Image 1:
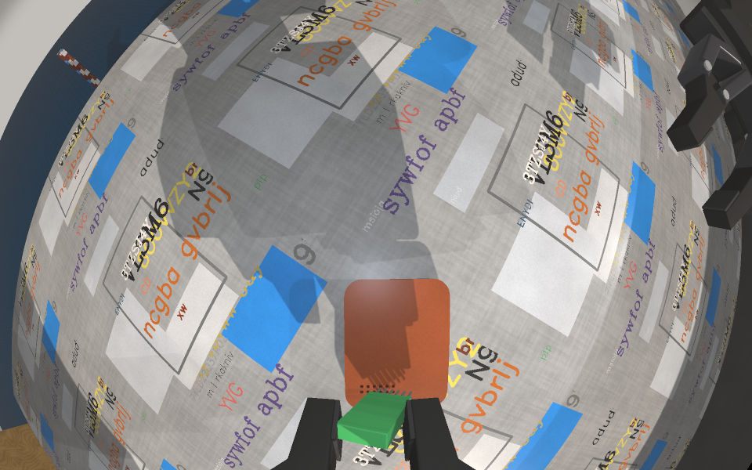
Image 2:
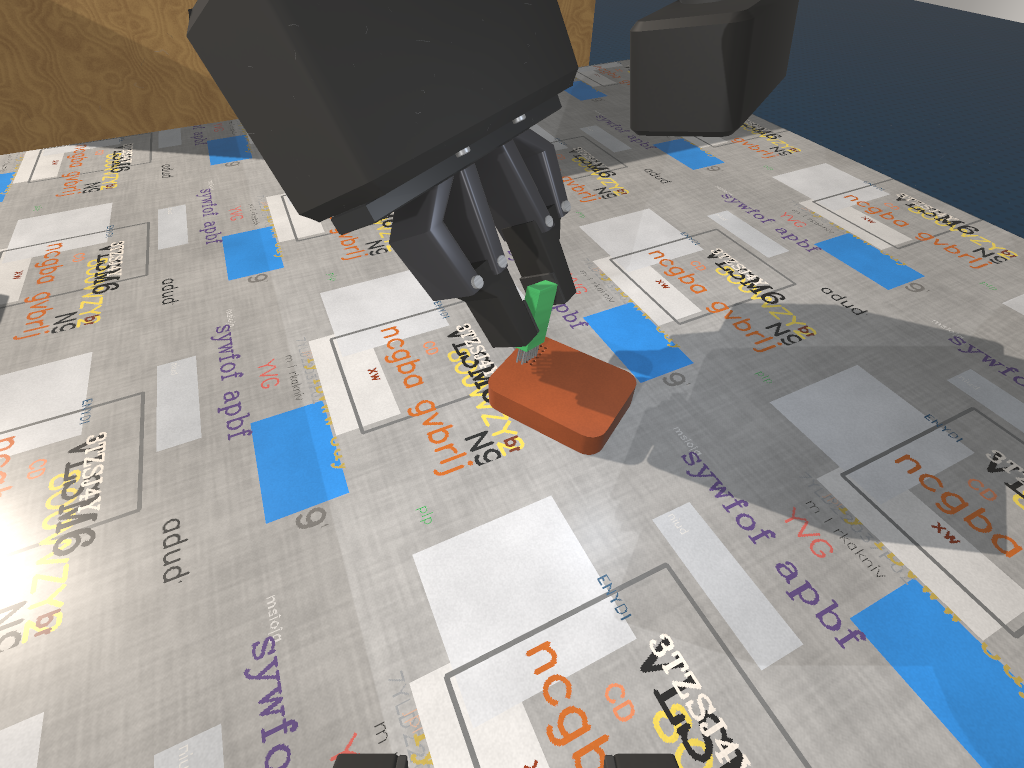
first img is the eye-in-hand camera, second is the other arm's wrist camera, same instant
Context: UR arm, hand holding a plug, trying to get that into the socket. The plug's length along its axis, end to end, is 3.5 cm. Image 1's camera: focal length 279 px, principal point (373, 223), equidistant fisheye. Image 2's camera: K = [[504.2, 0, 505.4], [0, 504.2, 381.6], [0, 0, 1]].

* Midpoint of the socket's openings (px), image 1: (377, 389)
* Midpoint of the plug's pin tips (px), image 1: (395, 393)
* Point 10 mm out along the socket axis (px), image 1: (377, 399)
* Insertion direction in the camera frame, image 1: [0.00, 0.19, 0.98]
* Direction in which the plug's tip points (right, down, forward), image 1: [0.36, 0.15, 0.92]
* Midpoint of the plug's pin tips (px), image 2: (526, 358)
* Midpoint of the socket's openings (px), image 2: (536, 354)
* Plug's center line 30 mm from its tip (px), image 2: (540, 295)
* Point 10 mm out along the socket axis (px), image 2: (537, 338)
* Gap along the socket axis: 2.7 mm
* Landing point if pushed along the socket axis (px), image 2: (526, 363)
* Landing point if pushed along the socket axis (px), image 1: (394, 390)

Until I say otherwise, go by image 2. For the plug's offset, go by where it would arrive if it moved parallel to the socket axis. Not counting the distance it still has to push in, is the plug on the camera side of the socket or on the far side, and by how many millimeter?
On the camera side, 5.7 mm.

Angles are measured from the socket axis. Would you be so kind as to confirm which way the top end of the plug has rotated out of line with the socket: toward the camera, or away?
Away

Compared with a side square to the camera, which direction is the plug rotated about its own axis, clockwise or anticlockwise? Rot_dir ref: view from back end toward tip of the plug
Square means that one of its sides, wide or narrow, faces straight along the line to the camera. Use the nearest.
Clockwise

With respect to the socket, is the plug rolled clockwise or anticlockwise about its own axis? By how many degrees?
0°

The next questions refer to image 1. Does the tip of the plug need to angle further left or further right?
Further left

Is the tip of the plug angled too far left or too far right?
Too far right
